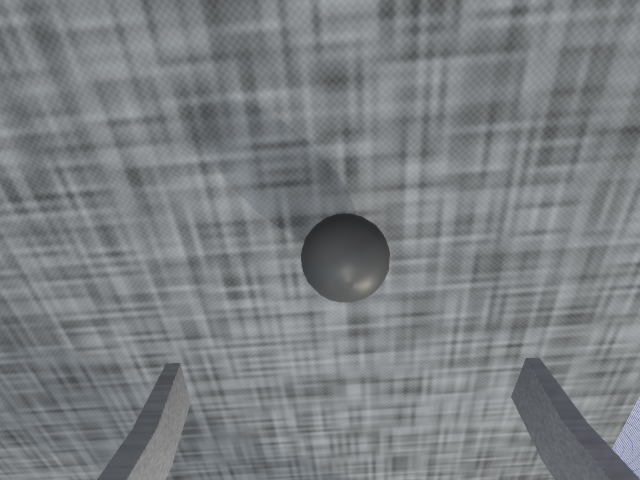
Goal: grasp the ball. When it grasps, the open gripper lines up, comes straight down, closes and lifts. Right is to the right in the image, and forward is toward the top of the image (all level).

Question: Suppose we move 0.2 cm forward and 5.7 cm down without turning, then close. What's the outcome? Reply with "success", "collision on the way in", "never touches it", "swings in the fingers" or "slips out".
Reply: success
